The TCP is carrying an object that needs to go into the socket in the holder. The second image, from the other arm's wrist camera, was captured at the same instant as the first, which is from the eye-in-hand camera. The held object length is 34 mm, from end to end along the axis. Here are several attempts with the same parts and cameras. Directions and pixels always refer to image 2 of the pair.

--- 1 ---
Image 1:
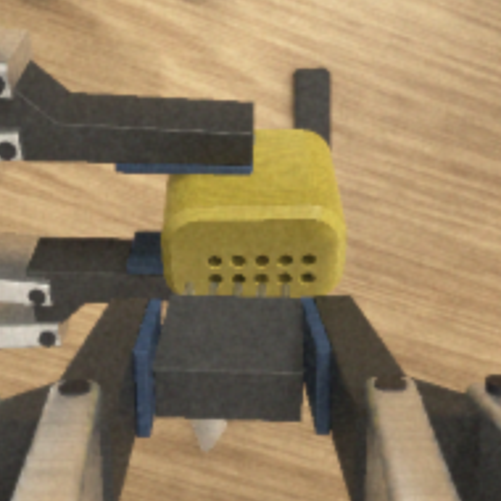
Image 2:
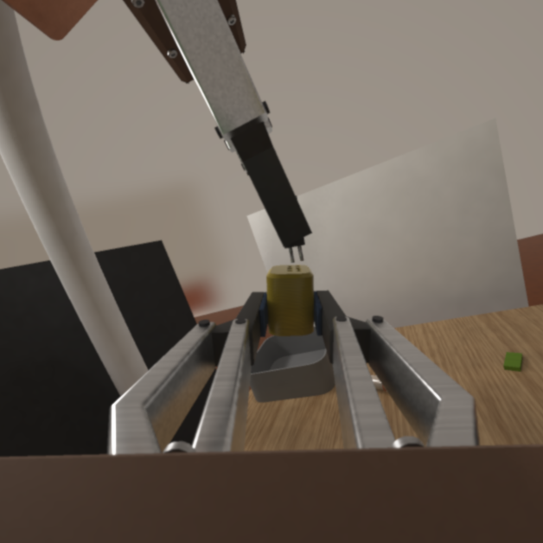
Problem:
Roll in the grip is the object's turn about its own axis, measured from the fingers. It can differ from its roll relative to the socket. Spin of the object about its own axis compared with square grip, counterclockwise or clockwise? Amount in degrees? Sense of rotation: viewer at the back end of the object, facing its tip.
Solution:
0°
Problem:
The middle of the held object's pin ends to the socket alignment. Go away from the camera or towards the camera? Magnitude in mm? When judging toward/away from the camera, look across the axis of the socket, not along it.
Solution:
5.3 mm away
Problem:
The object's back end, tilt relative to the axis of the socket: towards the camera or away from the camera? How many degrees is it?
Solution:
4° towards
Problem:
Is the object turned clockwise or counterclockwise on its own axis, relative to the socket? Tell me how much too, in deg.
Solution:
0°
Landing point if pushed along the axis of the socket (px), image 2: (297, 269)

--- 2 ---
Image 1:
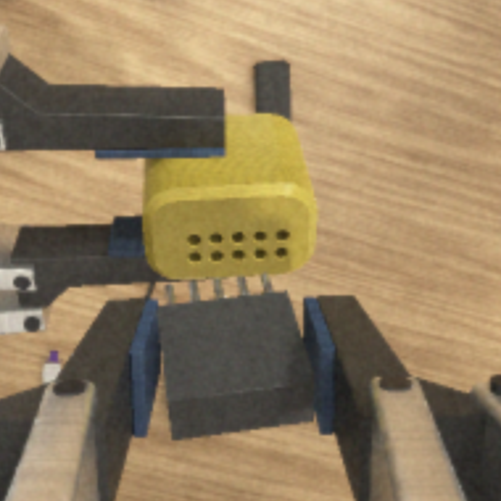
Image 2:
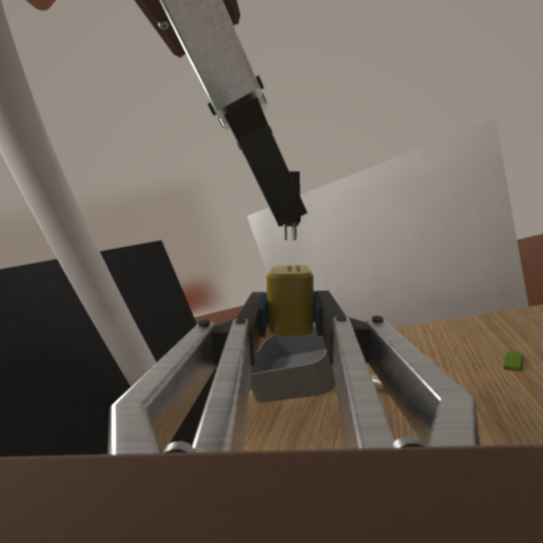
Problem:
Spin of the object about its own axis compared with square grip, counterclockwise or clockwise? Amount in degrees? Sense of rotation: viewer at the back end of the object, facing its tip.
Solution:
1° counterclockwise
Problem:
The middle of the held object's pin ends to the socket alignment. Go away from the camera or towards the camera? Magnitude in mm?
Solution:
5.8 mm away
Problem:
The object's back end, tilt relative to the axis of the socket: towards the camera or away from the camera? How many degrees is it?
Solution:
4° away
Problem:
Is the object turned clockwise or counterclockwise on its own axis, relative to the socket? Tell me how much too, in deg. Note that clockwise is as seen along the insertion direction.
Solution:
1° counterclockwise
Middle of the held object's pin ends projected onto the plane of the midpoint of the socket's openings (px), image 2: (290, 269)

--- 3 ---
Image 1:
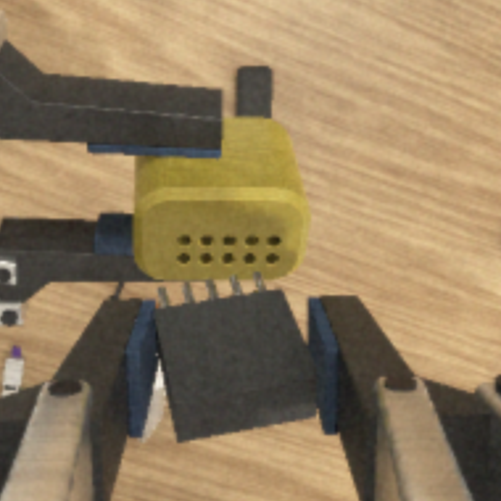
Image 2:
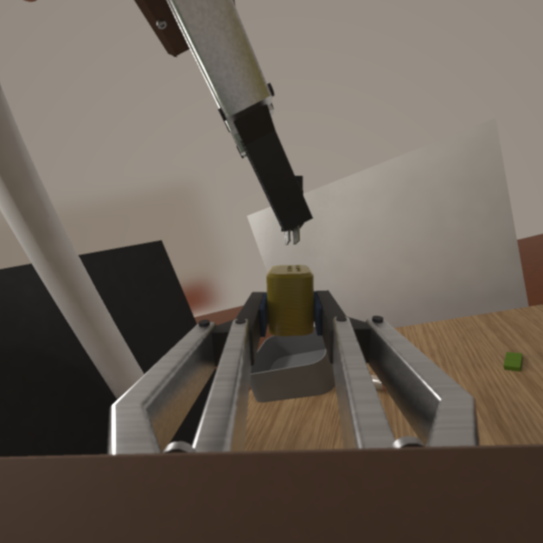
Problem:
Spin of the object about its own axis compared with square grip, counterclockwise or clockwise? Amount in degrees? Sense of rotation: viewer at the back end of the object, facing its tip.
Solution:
0°
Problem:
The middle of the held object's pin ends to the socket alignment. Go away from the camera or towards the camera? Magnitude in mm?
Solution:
5.3 mm away
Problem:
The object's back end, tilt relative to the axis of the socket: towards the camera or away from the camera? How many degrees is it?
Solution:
8° away
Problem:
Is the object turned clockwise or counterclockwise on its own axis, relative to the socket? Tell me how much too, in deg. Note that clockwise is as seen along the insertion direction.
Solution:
4° counterclockwise
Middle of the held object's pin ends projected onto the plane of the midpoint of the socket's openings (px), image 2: (292, 269)

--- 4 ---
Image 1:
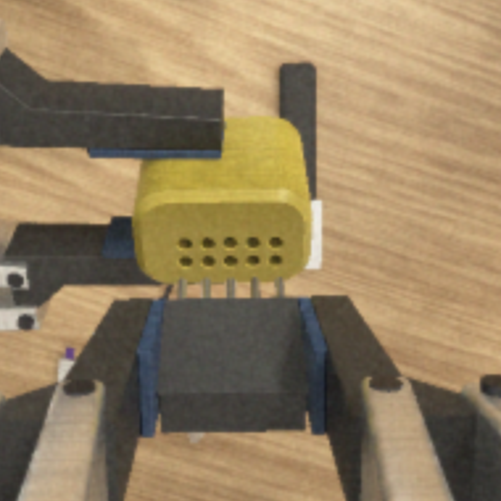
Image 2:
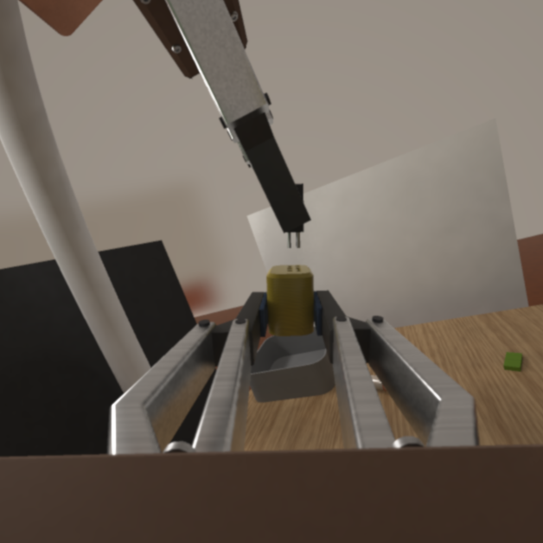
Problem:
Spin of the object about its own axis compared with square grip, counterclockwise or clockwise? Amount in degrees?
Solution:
0°
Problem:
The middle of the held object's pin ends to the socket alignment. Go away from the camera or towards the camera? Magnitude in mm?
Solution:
0.0 mm
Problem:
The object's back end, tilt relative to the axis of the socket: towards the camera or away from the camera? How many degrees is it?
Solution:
0°
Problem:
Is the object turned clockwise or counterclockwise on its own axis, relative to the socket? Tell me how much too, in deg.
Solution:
0°
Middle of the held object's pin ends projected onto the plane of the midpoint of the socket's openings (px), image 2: (294, 268)
